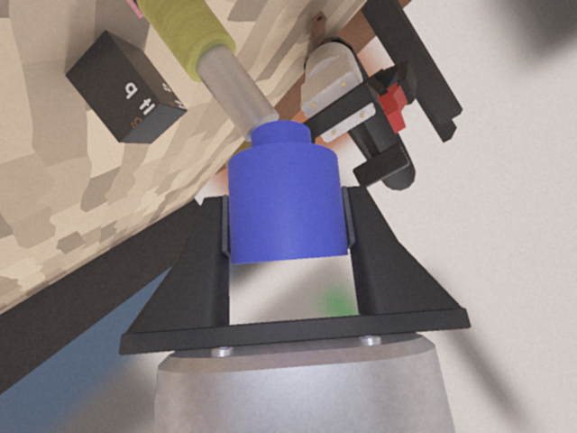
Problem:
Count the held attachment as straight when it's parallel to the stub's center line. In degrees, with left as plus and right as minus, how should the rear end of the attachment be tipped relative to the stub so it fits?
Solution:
-29.8°
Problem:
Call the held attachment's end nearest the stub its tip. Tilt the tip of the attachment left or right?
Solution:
Left
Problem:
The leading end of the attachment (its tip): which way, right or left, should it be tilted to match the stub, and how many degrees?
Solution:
Left, 29.8°
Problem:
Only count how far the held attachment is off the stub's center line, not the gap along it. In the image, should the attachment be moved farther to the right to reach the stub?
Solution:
No
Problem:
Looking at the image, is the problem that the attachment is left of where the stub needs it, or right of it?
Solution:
It's right of it.
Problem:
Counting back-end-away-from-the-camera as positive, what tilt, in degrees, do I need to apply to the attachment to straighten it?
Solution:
15.9 degrees
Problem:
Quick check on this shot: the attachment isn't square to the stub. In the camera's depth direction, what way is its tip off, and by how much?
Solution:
Away from the camera, 15.9°
